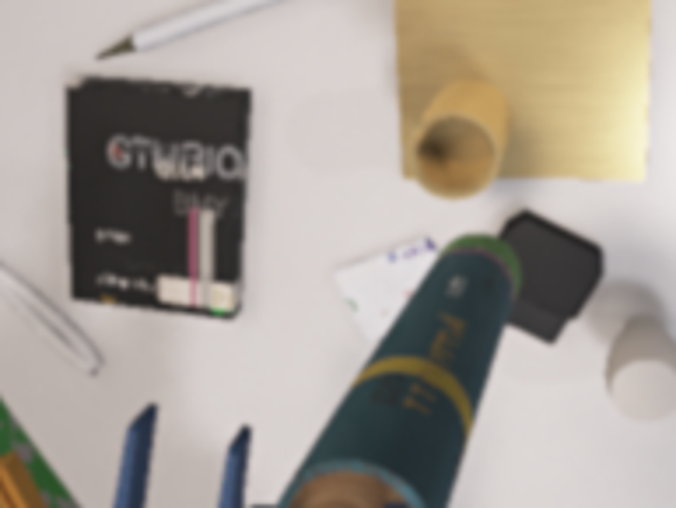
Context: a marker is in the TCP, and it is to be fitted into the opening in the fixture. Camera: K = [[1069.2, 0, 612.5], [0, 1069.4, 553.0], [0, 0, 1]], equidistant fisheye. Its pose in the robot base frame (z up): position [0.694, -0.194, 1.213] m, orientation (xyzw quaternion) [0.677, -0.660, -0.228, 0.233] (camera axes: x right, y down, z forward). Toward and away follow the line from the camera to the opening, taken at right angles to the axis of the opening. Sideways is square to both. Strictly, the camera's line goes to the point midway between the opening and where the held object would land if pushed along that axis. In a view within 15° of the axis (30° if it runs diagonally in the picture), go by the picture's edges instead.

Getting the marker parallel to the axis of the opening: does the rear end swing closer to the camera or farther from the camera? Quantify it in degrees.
Farther, 9°

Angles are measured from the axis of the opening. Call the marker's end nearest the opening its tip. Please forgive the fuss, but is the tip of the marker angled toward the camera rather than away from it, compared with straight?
No

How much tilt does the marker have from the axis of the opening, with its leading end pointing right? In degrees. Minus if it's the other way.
3

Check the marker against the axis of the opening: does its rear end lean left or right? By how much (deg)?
Left, 3°

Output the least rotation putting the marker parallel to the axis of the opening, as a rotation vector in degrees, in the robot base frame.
[0, -9, 0]

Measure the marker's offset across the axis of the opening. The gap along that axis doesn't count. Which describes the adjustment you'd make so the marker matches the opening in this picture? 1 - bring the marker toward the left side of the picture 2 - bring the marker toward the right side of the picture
1

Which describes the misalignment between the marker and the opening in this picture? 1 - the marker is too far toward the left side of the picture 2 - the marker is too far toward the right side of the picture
2

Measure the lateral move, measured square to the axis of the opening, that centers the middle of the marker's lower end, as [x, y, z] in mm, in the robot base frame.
[4.7, 14.5, 0.0]

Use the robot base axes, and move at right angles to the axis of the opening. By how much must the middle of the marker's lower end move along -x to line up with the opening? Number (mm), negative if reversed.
-4.7
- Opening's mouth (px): (453, 156)
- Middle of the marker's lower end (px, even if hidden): (477, 273)
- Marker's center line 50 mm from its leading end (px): (442, 345)
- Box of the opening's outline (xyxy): [416, 121, 489, 191]
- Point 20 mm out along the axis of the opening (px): (442, 179)

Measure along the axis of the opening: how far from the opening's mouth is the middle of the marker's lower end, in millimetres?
Unclear at this size: about 48 to 78 mm. A closer look would settle it.
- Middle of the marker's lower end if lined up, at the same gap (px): (408, 253)
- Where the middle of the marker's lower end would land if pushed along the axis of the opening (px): (507, 173)
